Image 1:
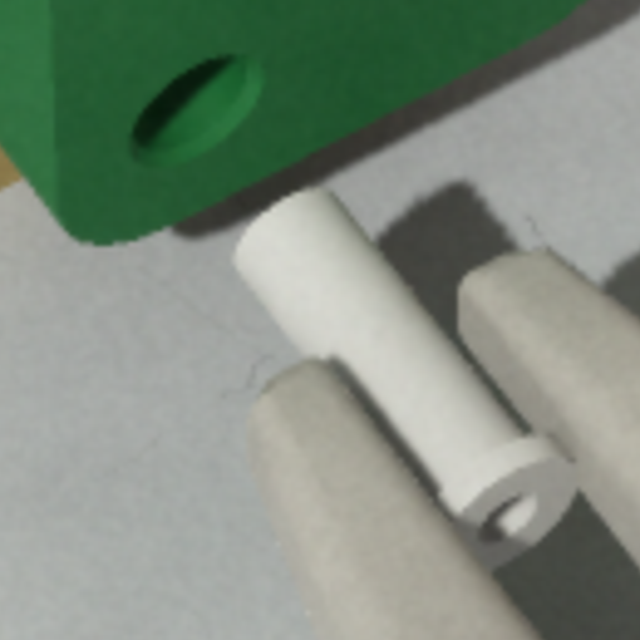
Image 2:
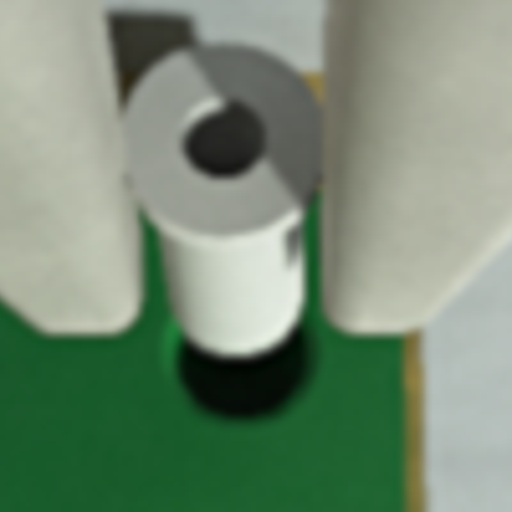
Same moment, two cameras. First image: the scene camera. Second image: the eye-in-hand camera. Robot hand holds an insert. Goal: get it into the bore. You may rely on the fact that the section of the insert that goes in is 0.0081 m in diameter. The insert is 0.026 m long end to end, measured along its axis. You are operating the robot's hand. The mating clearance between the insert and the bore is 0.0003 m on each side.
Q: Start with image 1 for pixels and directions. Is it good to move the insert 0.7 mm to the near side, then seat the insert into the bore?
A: Yes. It's already straight, so go ahead.
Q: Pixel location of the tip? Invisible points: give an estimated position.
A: [286, 232]
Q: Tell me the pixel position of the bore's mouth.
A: [196, 111]
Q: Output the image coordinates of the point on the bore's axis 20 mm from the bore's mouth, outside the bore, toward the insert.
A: [363, 326]
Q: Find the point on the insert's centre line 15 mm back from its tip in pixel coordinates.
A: [413, 396]
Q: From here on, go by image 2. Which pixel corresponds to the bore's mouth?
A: [240, 352]
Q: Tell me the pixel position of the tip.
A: [235, 290]
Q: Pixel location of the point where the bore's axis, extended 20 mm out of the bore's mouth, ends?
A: [233, 253]
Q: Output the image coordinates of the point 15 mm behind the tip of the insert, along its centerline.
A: [229, 208]
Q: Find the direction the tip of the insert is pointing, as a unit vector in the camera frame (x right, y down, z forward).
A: [-0.02, 0.24, 0.97]
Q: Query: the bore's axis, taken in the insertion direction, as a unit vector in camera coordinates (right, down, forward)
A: [-0.02, 0.24, 0.97]
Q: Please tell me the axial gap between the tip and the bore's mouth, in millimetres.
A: 10.8 mm
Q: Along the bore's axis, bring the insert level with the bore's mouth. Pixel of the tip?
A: [239, 341]
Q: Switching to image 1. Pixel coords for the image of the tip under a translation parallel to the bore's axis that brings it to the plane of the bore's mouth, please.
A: [197, 117]
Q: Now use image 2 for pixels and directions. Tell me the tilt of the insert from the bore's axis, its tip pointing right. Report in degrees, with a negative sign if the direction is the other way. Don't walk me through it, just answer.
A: 0.0
